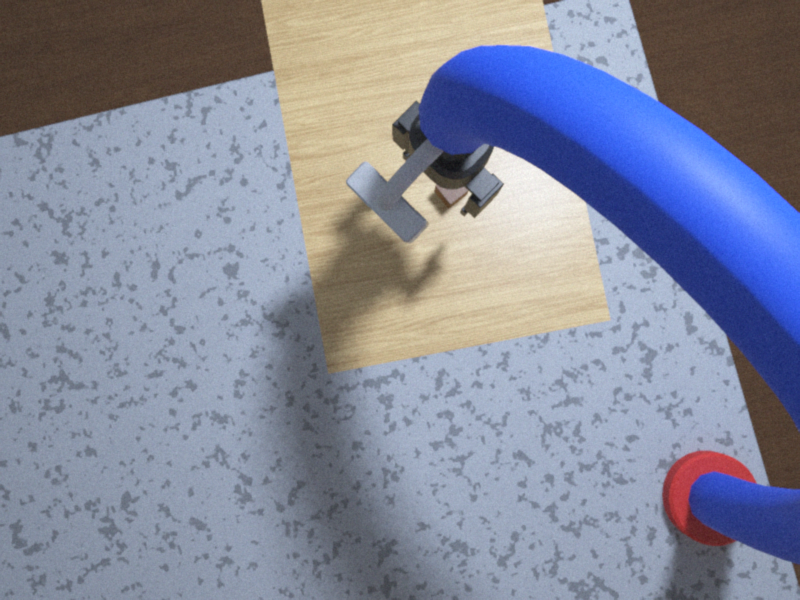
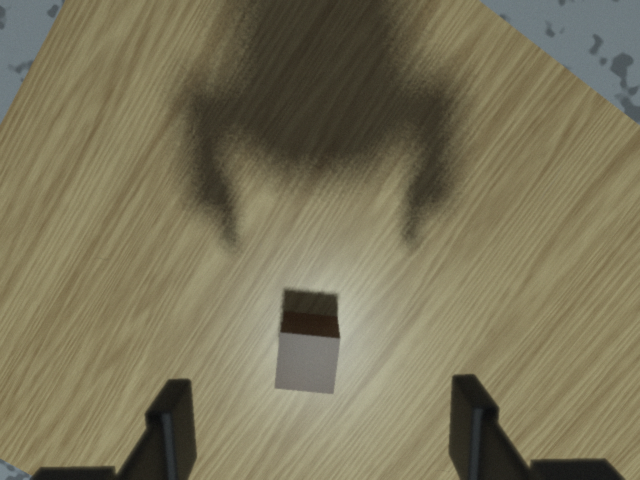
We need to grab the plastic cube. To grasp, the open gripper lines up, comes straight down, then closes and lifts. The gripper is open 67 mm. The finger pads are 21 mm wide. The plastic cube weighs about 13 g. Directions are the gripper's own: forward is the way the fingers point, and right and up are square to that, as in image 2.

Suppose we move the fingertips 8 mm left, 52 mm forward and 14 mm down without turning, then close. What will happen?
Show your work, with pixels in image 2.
Open fingertips: (214, 372) and (386, 369)
Their height above the table: 31 mm
Way in: clear.
Between the pads: nothing. They close 7 mm short of it.
Answer: The fingers miss it, and close on air.
